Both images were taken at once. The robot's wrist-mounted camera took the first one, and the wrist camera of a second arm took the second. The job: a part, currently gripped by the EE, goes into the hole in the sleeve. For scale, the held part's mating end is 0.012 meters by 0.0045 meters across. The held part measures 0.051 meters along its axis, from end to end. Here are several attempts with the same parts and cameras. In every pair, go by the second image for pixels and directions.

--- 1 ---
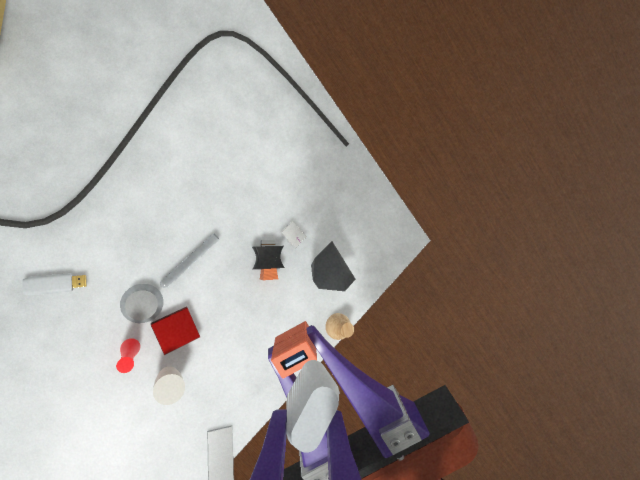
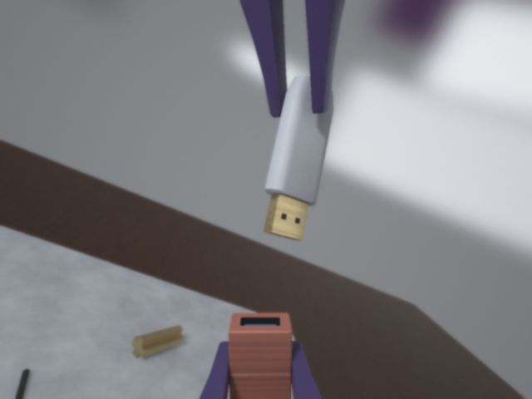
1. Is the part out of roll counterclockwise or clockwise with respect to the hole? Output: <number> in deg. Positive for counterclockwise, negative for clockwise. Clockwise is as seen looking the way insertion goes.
30.0

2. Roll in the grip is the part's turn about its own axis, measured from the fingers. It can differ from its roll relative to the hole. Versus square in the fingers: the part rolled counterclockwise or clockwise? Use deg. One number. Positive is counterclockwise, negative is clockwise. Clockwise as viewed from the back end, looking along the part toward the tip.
-29.1

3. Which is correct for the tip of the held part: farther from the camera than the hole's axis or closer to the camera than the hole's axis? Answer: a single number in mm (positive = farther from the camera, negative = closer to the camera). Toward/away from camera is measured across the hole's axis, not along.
3
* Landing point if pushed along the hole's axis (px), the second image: x=282, y=316

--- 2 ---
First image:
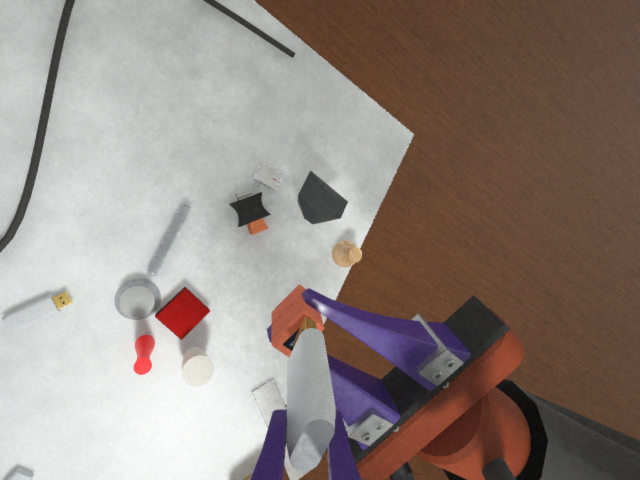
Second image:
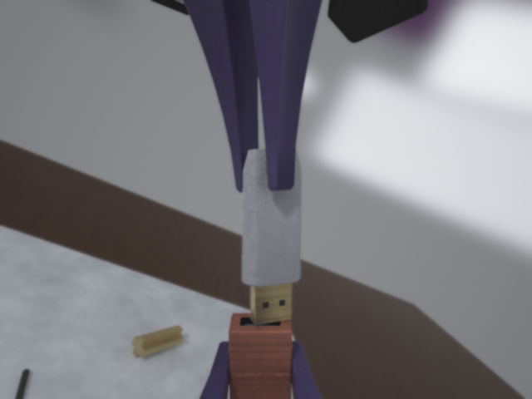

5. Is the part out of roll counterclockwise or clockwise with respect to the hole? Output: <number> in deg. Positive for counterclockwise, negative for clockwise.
19.5

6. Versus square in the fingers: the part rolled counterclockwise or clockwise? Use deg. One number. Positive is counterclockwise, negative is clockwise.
-22.4

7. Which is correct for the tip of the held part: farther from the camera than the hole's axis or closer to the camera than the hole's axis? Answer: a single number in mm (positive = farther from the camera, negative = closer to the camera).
0
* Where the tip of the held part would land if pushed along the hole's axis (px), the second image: x=270, y=321
